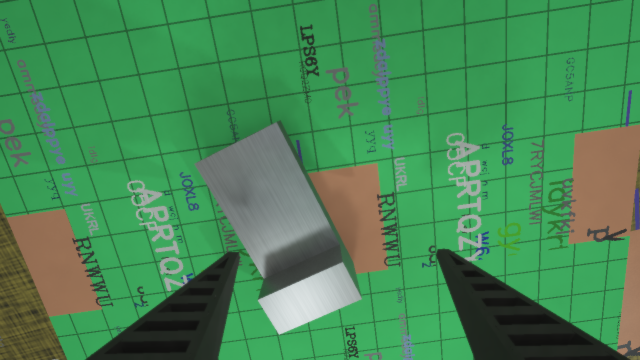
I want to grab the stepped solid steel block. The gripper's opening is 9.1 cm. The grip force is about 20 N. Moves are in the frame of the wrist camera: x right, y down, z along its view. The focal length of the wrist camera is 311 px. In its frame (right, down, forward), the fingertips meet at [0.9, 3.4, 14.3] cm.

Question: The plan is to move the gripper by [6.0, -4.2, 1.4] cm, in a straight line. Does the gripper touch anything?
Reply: No
